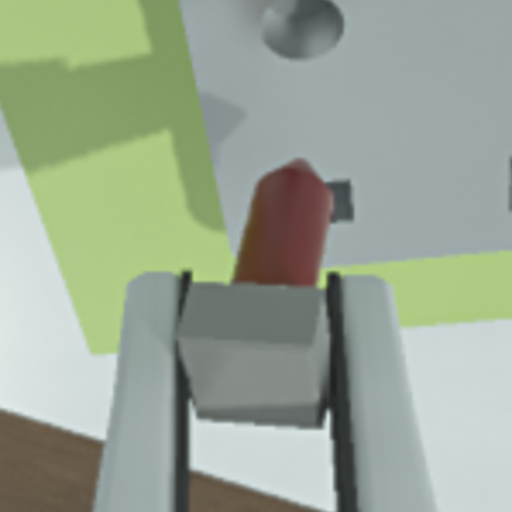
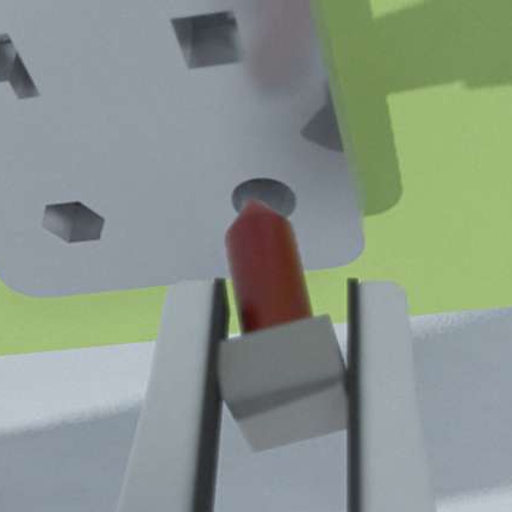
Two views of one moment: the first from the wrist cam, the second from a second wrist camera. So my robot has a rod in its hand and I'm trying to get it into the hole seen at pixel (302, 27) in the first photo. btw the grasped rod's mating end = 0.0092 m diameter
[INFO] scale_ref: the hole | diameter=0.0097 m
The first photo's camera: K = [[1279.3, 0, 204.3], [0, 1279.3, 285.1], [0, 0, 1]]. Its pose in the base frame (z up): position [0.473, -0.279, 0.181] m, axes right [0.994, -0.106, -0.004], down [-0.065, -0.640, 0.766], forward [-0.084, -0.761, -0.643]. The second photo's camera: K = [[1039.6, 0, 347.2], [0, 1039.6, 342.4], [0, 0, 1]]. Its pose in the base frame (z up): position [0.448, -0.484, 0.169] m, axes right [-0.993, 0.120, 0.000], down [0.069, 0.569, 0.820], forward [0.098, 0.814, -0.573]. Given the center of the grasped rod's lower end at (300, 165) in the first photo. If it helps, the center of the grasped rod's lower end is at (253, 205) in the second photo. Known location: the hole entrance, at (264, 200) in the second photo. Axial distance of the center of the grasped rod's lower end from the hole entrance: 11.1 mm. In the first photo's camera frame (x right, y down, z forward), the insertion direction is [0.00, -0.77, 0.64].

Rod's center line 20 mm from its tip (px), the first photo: (271, 294)
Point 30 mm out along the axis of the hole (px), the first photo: (315, 219)
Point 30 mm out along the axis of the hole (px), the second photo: (253, 371)
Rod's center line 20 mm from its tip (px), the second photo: (277, 327)
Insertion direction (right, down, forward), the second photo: [0.00, -0.82, 0.57]
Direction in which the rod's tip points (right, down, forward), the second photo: [-0.20, -0.81, 0.55]
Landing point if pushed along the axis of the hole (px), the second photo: (257, 145)
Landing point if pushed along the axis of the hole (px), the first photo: (296, 100)
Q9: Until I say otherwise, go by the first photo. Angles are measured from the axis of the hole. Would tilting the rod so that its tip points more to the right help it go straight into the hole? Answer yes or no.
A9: no
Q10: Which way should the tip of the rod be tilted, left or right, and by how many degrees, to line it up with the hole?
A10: Left, 11 degrees
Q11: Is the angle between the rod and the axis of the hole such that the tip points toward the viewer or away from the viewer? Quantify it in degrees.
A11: 2 degrees away
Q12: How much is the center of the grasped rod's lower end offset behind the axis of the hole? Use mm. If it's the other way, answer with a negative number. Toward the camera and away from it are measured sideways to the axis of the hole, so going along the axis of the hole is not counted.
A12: 11.1
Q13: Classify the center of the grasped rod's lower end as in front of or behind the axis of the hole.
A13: Behind
